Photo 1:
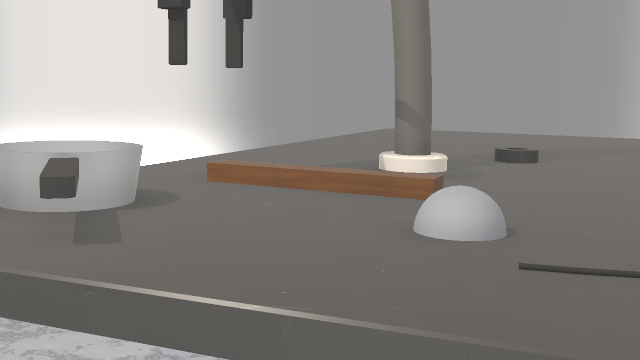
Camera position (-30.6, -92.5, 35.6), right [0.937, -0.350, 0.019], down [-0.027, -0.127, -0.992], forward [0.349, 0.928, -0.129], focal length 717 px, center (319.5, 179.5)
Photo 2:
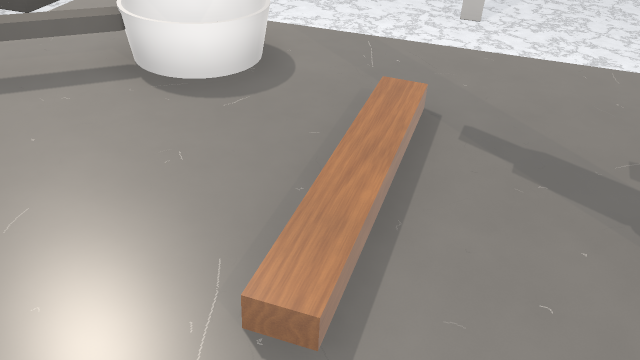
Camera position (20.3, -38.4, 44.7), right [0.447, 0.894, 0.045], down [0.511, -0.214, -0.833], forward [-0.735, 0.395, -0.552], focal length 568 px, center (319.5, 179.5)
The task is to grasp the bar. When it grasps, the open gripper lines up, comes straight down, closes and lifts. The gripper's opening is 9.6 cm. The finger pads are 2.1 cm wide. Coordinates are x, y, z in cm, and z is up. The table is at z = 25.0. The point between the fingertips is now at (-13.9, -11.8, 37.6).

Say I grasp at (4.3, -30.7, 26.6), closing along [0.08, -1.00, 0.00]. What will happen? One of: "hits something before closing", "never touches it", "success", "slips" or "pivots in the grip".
slips
